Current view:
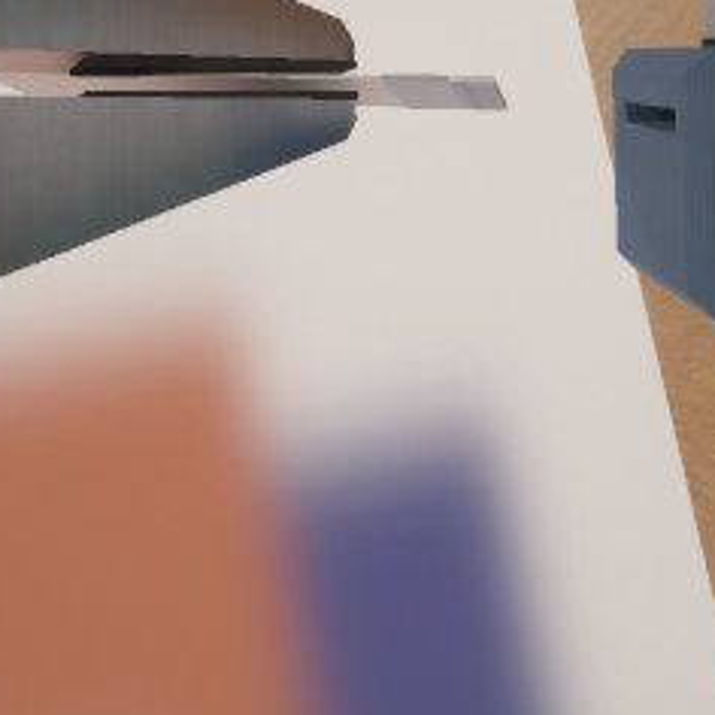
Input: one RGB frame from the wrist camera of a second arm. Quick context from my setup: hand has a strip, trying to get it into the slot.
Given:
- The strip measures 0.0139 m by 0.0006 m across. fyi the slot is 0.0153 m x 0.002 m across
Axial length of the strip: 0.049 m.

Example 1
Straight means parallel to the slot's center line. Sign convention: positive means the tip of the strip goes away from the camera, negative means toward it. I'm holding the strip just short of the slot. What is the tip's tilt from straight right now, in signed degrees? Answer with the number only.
-15
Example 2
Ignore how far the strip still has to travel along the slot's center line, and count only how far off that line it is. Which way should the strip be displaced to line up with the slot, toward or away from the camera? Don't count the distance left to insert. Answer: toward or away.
toward
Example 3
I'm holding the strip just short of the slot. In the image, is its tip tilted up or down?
Down
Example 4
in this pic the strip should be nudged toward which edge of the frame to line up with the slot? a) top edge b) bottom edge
b
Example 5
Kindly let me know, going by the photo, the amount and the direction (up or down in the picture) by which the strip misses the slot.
Up, 2.5 mm
